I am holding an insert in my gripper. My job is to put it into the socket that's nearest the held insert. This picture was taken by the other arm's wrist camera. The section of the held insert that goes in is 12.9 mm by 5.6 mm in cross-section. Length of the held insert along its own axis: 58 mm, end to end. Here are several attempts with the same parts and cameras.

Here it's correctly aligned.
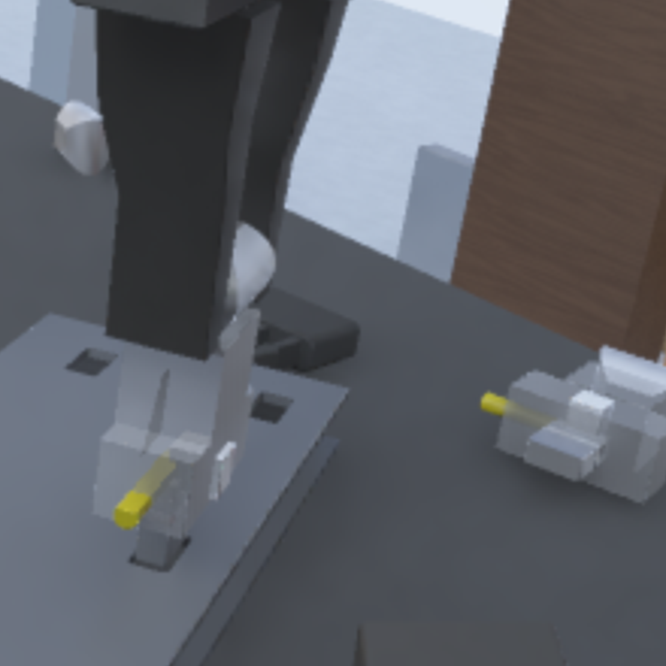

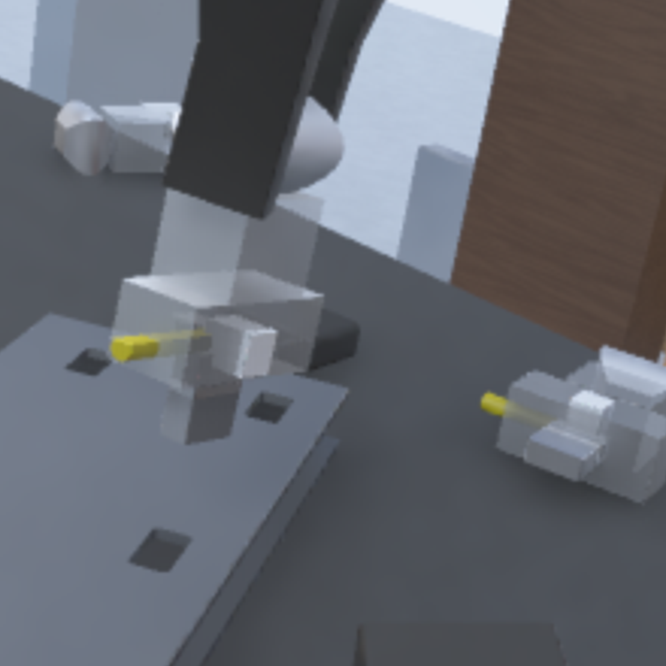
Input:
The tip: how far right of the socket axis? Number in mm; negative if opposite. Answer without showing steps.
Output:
2.8

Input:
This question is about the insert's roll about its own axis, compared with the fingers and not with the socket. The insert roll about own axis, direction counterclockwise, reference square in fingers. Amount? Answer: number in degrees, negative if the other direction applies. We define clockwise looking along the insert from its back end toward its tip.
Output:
-22

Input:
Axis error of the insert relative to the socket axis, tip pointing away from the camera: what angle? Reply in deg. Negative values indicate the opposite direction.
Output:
-8

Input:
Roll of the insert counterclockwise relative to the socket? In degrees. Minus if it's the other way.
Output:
-22

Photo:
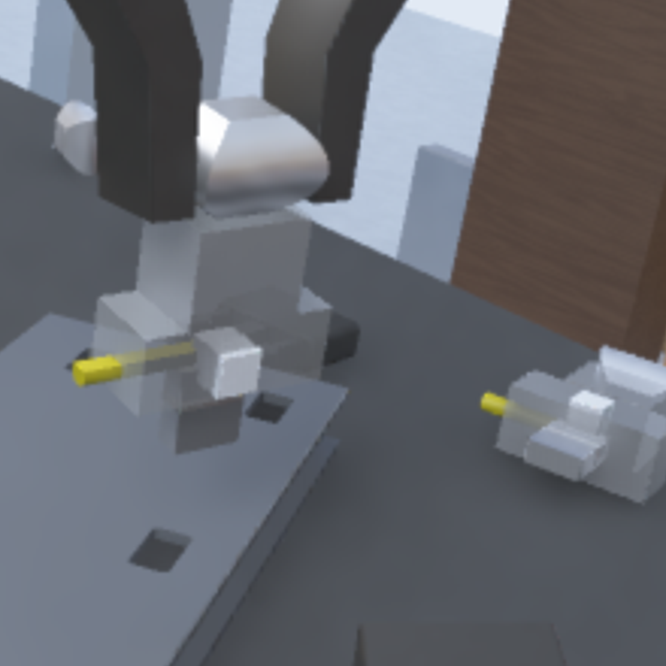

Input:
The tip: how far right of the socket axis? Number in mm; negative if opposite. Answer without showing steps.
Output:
3.3

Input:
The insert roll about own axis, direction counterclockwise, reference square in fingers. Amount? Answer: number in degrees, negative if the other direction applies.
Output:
0

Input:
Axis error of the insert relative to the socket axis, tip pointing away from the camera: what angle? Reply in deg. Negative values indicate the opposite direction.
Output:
5

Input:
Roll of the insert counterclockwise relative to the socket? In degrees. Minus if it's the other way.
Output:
-40

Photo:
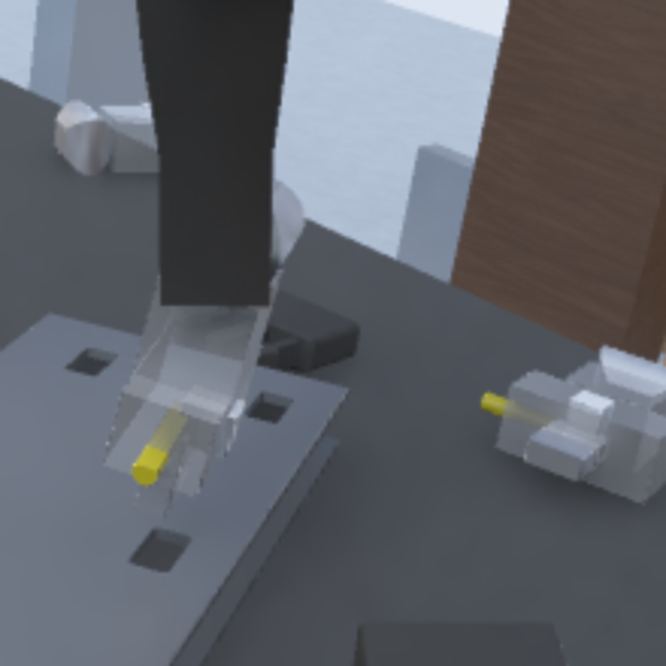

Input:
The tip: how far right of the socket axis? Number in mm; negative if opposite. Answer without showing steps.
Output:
-1.9

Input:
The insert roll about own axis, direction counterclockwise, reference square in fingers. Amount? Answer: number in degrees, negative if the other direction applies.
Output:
-10

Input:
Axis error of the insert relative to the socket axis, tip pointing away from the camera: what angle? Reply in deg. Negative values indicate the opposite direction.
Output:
2

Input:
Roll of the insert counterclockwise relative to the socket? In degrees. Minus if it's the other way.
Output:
5
